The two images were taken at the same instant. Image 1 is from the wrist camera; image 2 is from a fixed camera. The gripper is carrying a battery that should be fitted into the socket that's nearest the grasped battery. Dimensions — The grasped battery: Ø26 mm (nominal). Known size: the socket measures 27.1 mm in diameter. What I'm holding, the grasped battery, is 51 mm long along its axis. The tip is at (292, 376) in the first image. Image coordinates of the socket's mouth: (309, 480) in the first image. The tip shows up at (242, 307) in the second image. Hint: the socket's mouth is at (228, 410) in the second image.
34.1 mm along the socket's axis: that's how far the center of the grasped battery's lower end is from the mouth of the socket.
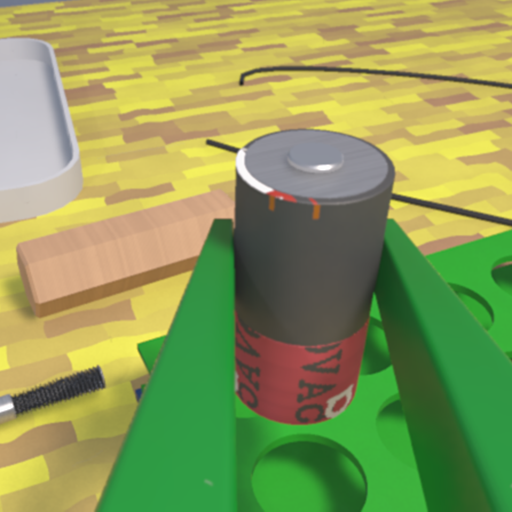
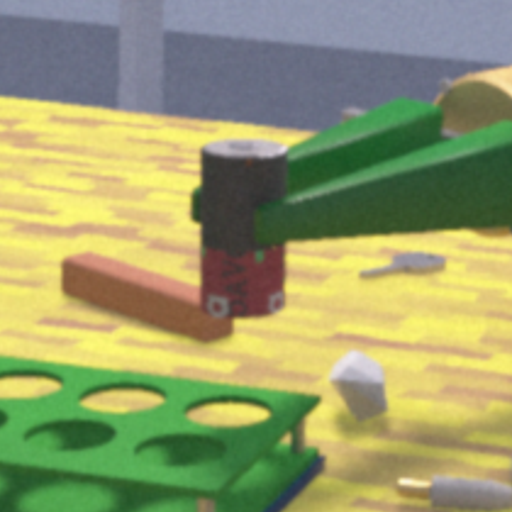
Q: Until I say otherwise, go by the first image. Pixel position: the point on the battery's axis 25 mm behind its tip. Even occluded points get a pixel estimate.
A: (302, 281)
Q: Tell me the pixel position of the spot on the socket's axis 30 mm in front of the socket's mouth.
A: (319, 391)
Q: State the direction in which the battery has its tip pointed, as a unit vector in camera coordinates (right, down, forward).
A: [-0.01, 0.82, 0.57]
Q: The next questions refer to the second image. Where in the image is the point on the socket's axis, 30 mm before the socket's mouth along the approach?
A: (230, 316)
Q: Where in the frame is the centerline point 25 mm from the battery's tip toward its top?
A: (243, 227)
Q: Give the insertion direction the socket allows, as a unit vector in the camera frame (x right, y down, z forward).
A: [-0.04, 0.99, 0.13]
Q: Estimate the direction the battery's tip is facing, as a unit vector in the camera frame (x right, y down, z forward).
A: [-0.03, 0.99, 0.13]
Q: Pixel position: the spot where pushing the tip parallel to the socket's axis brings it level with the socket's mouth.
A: (240, 414)
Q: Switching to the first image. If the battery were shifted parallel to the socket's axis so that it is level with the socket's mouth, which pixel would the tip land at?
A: (284, 478)
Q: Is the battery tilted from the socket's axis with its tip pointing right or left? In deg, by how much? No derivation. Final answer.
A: 1° left
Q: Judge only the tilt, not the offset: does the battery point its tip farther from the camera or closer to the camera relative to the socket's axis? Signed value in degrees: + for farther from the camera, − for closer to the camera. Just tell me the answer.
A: 0
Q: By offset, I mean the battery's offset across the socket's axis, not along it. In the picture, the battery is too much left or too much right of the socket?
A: Too much left
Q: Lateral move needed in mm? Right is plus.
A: 5.7 mm
